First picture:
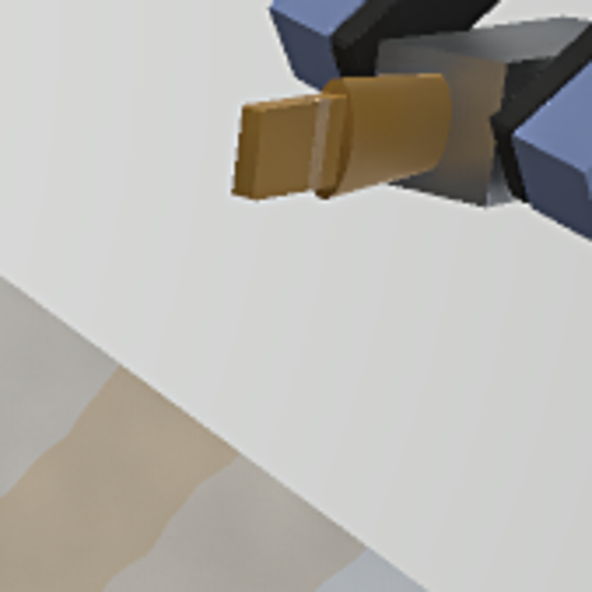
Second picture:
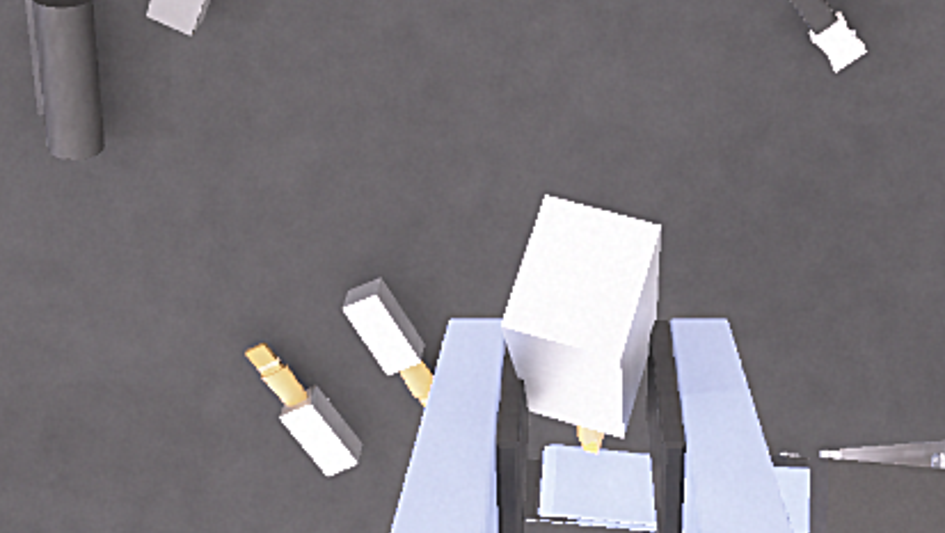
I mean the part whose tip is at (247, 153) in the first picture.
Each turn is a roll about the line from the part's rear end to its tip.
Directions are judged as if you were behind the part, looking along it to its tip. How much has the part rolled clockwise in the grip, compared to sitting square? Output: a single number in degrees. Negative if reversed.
17
